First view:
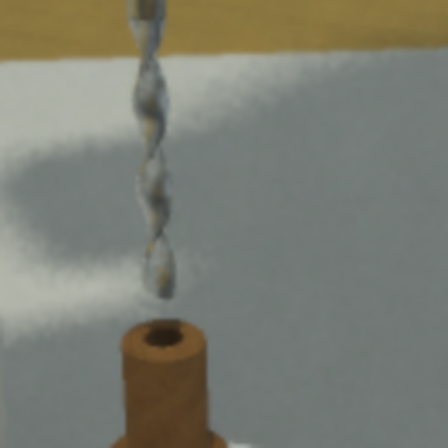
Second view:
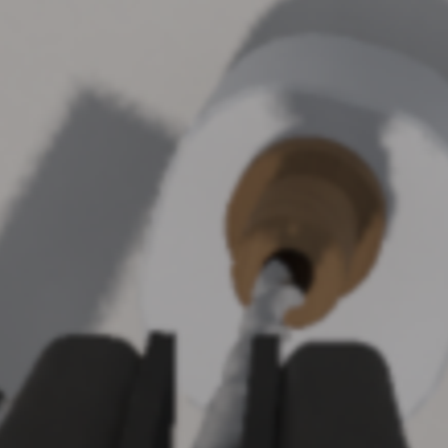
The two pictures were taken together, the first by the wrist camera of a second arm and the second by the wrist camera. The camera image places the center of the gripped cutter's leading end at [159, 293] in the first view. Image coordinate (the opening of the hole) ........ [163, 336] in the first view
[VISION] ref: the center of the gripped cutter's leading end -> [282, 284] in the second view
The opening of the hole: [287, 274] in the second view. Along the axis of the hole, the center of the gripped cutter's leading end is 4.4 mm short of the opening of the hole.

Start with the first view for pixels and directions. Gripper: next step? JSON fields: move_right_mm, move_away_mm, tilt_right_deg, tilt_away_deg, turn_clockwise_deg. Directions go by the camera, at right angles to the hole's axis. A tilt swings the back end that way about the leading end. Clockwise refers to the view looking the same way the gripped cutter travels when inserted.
{"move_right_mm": 0.2, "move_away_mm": -0.5, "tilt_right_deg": 0, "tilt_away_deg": 0, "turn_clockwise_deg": 0}
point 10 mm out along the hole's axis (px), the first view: [159, 243]
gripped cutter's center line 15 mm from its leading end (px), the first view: [152, 147]
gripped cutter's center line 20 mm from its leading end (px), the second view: [251, 373]
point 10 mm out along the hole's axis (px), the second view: [274, 314]
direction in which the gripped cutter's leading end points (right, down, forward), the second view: [0.08, 0.00, 1.00]
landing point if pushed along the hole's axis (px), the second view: [287, 267]
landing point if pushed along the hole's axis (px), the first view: [161, 334]
